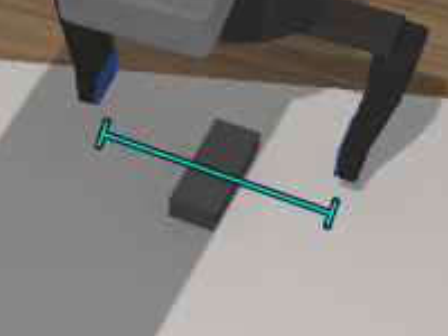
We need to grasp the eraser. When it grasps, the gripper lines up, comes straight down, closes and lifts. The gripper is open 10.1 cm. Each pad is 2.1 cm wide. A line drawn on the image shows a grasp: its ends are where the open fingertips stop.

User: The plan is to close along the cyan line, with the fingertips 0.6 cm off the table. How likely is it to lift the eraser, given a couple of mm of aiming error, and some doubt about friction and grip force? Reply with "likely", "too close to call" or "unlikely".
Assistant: likely
